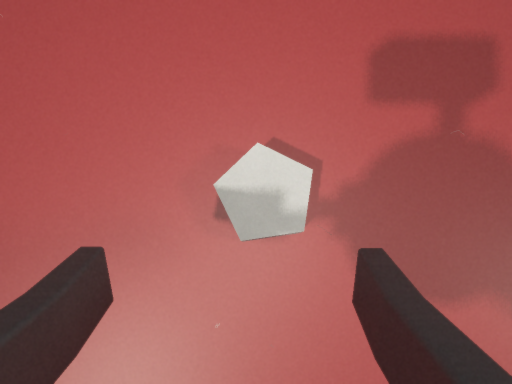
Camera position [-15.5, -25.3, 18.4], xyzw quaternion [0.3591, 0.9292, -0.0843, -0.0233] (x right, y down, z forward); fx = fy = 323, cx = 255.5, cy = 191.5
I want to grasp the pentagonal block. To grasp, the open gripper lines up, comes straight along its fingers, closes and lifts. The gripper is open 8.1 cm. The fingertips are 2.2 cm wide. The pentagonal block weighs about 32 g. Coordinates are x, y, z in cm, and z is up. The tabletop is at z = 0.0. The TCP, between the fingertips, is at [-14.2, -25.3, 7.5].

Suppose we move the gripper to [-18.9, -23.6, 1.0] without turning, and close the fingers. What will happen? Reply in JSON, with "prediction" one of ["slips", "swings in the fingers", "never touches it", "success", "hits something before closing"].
{"prediction": "hits something before closing"}

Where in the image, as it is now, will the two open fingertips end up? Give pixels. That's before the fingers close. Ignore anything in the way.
[252, 229] and [404, 229]
